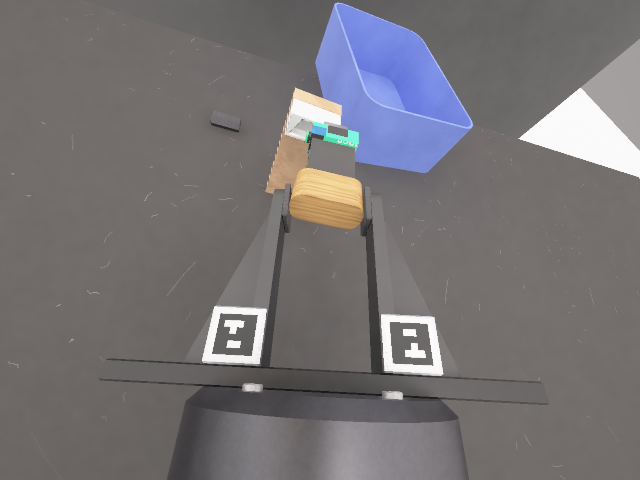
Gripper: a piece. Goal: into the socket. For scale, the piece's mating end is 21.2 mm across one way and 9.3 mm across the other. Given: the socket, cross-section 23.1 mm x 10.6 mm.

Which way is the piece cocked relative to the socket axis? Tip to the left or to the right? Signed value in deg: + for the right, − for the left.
+2

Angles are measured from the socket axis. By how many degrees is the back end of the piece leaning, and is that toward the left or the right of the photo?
2°, toward the left.

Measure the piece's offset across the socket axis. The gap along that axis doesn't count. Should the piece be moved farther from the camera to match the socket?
Yes

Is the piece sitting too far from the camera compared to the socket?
No

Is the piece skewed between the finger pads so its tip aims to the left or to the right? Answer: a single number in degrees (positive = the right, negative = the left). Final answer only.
+3

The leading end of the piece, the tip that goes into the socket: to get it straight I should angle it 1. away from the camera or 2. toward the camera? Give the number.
2

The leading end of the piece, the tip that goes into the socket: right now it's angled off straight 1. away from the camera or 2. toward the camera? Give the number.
1

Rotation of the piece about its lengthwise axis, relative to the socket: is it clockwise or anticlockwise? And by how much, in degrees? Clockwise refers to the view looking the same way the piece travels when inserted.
Anticlockwise, 8 deg

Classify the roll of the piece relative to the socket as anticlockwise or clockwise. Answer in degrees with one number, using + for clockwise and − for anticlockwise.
-8
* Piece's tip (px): (333, 131)
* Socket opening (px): (311, 132)
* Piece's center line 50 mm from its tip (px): (328, 189)
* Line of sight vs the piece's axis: 30 deg
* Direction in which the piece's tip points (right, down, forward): [0.09, -0.78, 0.62]
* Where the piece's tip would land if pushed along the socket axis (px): (333, 129)
